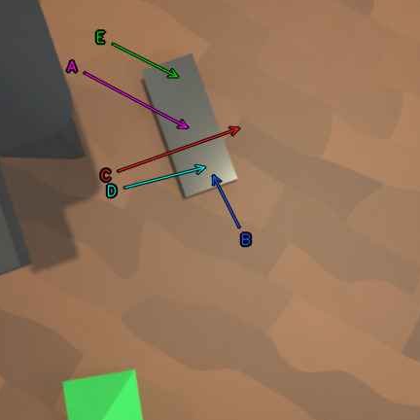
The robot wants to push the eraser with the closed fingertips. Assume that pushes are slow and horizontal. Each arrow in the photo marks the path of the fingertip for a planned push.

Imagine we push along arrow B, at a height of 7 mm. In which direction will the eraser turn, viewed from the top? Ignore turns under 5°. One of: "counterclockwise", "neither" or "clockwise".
neither
